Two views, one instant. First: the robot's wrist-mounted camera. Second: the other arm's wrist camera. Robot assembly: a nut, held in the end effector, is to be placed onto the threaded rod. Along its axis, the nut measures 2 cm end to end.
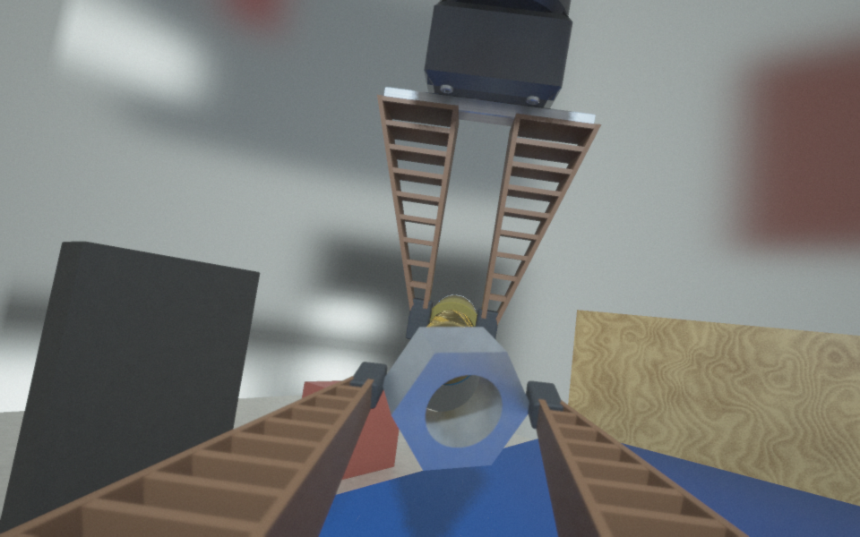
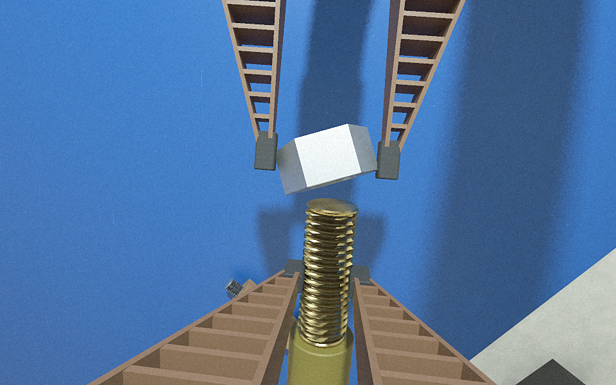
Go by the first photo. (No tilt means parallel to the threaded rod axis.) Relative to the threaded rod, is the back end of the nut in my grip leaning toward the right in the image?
Yes
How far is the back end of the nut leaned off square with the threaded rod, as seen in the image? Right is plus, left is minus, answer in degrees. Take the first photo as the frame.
18°
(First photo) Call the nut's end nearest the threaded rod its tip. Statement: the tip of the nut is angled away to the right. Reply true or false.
false
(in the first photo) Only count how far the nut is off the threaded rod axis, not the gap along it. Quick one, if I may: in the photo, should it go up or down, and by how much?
Up, 8 mm
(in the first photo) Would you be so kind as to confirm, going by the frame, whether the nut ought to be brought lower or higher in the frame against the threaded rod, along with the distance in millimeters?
Higher, 8 mm
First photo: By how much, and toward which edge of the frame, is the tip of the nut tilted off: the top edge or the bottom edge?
15° toward the top edge
